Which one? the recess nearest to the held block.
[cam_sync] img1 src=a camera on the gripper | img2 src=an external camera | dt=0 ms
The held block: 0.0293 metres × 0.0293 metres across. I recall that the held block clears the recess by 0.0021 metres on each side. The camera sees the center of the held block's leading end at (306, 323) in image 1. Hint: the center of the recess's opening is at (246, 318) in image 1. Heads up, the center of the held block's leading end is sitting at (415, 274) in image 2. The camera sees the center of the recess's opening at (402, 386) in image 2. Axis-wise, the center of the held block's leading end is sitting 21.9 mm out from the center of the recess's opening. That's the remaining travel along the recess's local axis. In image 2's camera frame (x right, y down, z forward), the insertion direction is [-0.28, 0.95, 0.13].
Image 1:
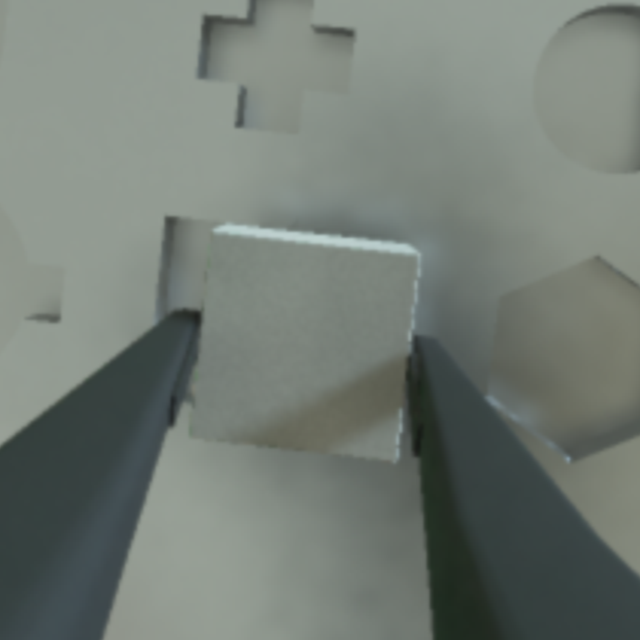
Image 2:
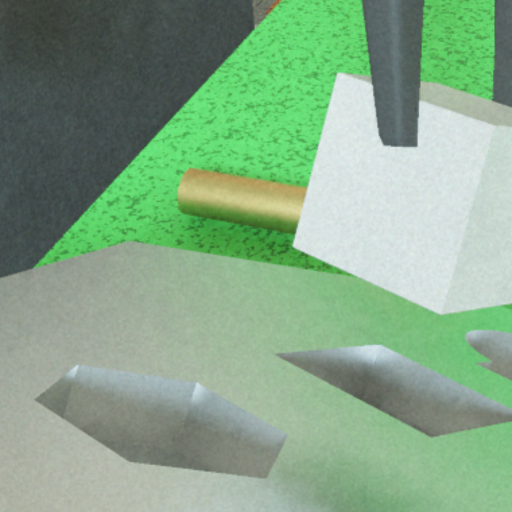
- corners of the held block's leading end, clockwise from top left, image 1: (226, 224), (406, 244), (385, 423), (207, 402)
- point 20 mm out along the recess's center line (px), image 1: (231, 330)
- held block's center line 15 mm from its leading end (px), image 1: (305, 334)
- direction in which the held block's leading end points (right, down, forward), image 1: [0.04, -0.05, 1.00]
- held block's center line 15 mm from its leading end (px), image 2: (439, 186)
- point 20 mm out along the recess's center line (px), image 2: (436, 278)
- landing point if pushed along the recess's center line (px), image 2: (376, 398)
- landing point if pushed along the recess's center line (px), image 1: (315, 311)
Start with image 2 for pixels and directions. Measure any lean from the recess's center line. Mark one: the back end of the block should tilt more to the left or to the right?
right
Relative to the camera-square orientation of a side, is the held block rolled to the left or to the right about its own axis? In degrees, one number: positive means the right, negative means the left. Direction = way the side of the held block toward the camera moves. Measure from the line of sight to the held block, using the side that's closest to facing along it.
-30
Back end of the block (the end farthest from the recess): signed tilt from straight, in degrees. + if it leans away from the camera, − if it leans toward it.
-3°
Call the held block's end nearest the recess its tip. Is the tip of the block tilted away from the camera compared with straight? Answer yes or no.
yes
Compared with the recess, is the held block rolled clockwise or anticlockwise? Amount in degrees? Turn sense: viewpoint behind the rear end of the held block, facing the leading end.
0 degrees
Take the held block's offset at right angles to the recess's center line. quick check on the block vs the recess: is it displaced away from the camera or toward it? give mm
toward the camera, 12 mm
